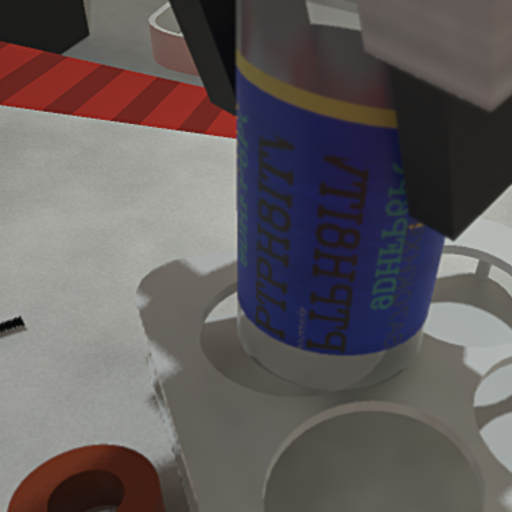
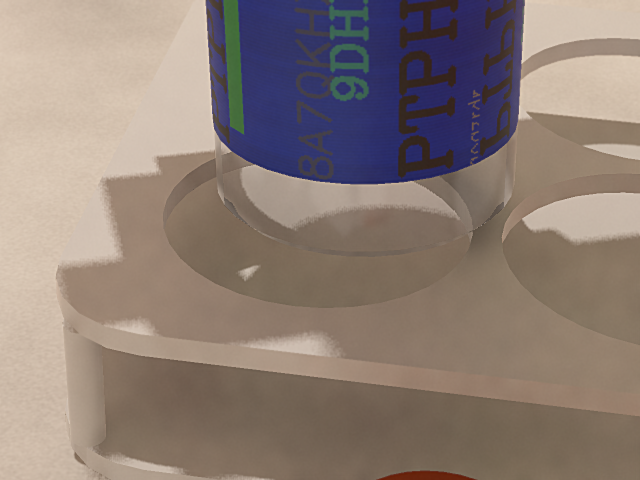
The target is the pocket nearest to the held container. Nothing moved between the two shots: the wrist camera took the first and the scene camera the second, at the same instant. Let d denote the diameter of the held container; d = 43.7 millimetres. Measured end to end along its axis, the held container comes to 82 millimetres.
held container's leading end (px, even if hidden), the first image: (332, 332)
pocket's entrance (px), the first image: (297, 327)
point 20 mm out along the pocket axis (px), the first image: (300, 264)
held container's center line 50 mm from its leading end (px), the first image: (354, 142)
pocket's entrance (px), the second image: (318, 216)
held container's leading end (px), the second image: (365, 188)
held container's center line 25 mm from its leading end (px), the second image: (364, 30)
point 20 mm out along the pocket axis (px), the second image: (323, 94)
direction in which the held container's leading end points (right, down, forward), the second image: [0.02, 0.86, 0.50]
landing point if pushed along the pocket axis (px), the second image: (364, 198)
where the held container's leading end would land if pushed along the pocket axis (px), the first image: (332, 337)
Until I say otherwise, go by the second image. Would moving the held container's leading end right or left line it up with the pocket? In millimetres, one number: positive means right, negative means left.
-6.6
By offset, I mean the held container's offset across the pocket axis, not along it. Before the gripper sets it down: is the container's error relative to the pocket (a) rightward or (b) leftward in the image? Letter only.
a
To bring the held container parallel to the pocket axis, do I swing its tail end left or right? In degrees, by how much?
right, 3.5 deg
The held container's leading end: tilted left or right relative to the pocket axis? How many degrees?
right, 3.5 deg
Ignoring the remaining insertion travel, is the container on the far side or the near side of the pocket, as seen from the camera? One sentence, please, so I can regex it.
It is on the far side.
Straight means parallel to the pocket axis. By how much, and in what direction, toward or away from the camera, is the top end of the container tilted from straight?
3.0° away from the camera
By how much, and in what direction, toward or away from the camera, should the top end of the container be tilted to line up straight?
3.0° toward the camera
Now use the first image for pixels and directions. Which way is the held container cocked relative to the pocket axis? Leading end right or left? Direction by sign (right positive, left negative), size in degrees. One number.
-1.0
